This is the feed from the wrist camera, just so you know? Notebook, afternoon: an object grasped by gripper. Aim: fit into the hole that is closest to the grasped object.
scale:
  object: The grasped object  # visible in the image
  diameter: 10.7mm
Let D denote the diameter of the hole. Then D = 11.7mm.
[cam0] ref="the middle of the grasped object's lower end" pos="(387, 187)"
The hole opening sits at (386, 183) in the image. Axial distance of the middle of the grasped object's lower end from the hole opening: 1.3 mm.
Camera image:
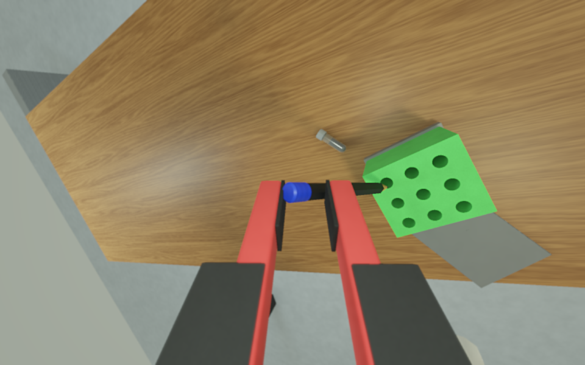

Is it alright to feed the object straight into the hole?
No. Swing the object's tail end 21° right and 21° away from the camera, pivoting on its leading end. Move the object 0.6 mm left and 3.9 mm towards the camera. Then slide it straight in.
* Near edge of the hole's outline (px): (386, 177)
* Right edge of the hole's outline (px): (393, 182)
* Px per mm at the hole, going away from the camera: 1.0
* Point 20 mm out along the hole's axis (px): (386, 190)
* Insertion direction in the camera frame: [0.38, -0.32, 0.87]
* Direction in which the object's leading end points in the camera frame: [0.71, 0.02, 0.70]
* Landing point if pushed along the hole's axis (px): (387, 186)
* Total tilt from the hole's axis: 29°
